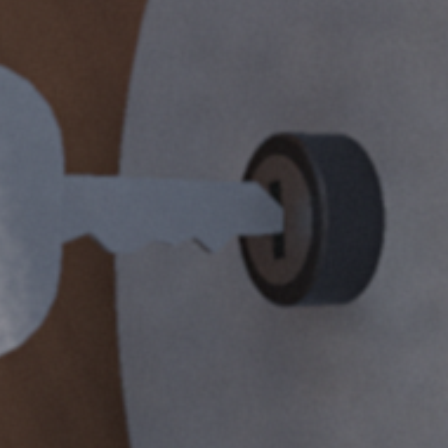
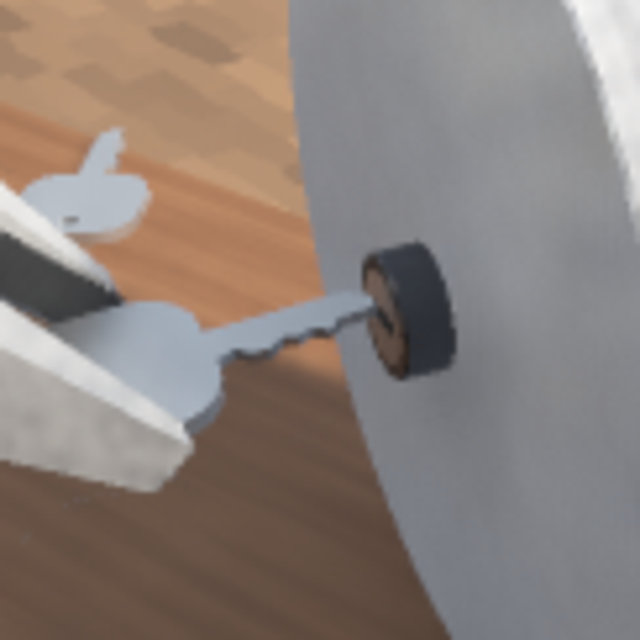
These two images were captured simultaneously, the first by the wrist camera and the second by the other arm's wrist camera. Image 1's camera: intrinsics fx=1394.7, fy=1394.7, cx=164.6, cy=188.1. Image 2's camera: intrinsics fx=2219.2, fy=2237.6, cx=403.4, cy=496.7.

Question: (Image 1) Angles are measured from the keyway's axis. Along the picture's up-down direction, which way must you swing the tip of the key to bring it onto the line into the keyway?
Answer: Upward
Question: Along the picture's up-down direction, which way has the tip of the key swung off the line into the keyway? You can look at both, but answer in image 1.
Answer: Downward
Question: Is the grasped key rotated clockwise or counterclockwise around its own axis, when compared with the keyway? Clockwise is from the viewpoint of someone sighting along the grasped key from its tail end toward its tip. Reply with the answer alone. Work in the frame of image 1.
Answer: Clockwise
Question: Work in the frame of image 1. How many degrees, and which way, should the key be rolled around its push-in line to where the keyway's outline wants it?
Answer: 7° counterclockwise.
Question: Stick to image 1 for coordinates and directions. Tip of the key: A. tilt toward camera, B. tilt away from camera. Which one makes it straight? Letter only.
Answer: B
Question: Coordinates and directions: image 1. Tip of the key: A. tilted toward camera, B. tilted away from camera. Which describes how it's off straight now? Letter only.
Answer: A
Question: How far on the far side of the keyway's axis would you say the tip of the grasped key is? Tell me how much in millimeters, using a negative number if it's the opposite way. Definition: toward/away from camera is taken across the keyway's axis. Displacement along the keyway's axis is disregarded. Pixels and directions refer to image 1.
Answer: -2.5
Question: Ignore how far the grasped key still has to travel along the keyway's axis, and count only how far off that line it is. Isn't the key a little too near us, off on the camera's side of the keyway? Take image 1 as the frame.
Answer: Yes
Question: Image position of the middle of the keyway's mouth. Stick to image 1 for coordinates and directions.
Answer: [277, 219]
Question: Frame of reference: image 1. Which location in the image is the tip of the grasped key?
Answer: [279, 220]
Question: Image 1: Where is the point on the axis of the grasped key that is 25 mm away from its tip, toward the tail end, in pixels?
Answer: [40, 213]
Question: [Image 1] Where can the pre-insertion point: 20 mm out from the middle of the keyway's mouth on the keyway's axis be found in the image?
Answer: [98, 221]
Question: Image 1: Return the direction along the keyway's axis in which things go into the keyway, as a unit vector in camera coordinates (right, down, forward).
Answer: [0.90, 0.00, 0.44]
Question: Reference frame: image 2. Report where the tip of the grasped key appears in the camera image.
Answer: [374, 305]
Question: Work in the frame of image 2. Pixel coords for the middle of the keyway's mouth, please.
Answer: [382, 317]
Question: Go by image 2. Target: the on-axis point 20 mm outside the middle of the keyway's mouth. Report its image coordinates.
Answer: [244, 351]
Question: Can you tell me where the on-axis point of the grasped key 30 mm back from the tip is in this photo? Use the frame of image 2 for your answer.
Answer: [162, 367]
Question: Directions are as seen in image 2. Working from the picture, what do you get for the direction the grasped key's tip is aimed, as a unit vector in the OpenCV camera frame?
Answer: [0.94, -0.29, 0.18]
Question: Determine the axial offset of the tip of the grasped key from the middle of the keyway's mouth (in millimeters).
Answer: 1.3 mm
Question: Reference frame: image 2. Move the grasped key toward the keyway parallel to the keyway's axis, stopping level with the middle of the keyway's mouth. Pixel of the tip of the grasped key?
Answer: [382, 303]
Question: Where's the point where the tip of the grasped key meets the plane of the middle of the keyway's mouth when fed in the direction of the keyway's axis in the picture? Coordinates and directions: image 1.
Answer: [289, 220]
